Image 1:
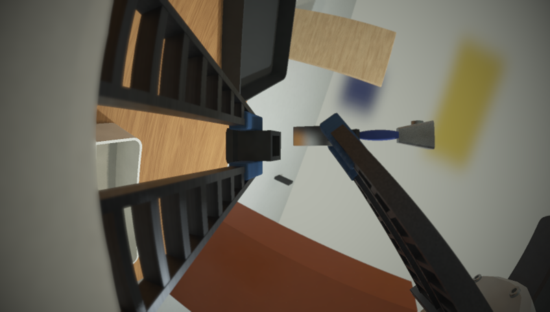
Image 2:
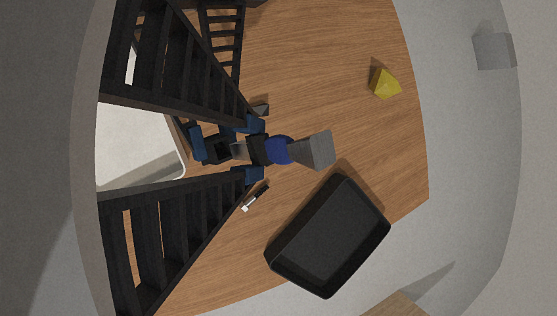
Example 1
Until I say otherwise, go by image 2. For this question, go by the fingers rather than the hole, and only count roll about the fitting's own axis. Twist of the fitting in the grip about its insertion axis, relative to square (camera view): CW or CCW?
CCW
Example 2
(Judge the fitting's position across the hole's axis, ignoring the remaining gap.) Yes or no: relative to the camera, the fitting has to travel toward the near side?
Yes
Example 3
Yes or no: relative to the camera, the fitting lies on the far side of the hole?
Yes
